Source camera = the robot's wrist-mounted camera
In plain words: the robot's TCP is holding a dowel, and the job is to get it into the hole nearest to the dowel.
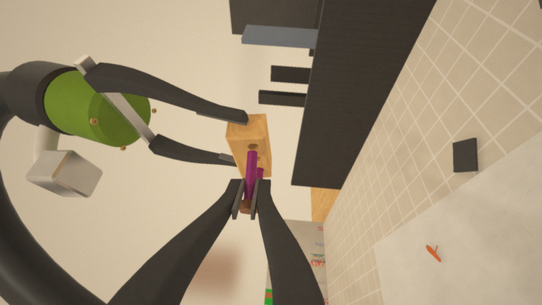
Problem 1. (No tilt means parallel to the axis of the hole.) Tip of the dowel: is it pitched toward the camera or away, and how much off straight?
Toward, 3°
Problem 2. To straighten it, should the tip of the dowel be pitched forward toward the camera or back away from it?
The tip should be pitched back away from the camera.
